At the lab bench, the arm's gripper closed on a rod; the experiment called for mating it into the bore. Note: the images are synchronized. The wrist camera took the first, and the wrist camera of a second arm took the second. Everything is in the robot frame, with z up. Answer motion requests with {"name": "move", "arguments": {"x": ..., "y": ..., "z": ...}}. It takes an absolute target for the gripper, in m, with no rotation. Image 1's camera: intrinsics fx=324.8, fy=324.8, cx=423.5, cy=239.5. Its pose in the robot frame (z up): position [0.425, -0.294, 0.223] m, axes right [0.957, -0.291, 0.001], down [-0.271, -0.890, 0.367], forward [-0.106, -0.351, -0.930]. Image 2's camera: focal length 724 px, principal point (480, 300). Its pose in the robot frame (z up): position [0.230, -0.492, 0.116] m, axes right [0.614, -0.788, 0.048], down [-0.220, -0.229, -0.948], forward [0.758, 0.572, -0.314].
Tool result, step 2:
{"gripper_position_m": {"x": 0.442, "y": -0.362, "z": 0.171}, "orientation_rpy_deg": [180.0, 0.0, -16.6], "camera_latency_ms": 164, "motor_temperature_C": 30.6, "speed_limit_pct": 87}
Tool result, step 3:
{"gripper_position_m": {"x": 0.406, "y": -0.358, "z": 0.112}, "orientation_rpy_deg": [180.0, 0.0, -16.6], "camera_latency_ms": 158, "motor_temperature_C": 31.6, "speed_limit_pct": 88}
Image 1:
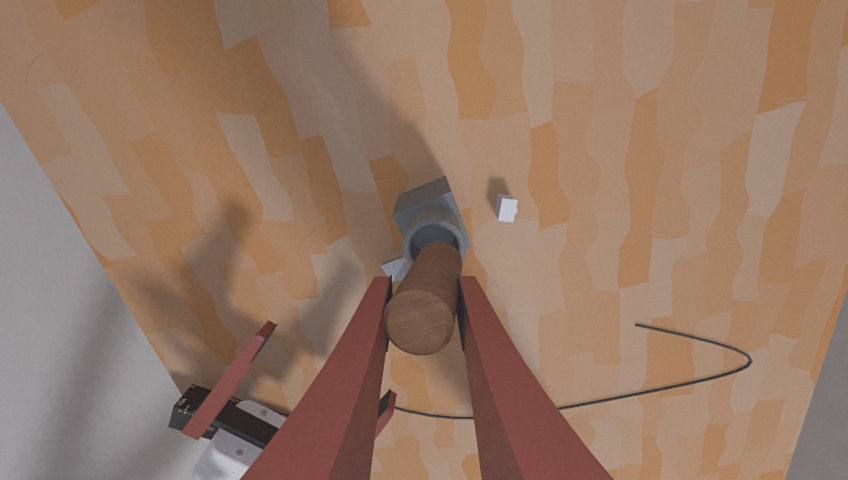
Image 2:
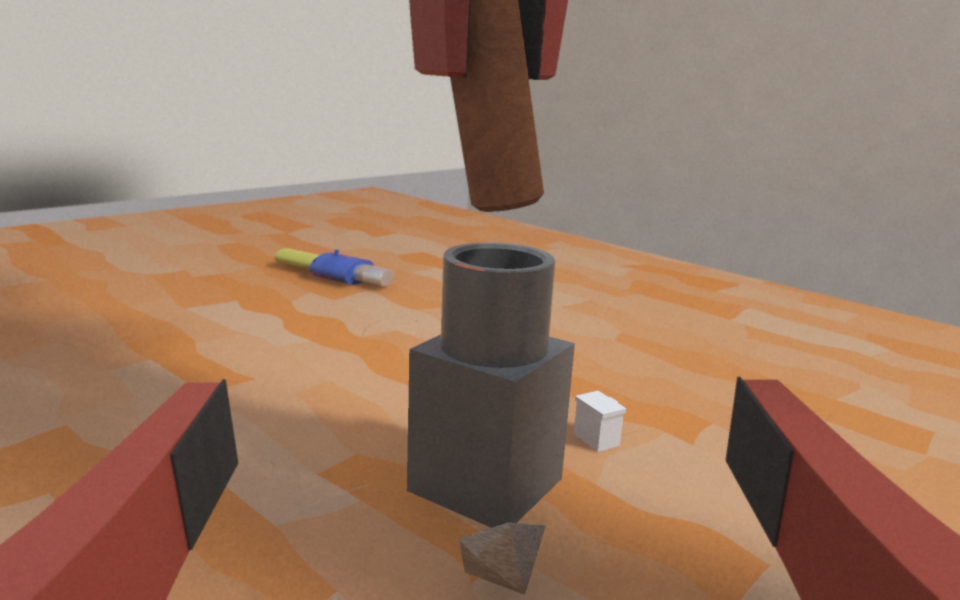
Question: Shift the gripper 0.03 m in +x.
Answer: {"name": "move", "arguments": {"x": 0.436, "y": -0.358, "z": 0.112}}
